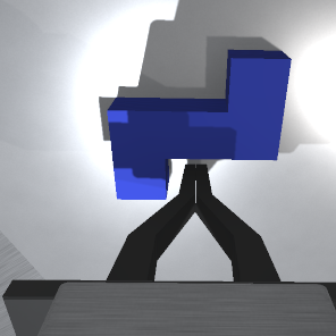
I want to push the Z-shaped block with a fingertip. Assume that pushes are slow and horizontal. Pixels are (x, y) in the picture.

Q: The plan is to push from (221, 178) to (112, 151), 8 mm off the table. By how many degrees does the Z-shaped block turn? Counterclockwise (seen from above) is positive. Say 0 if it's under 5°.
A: -30
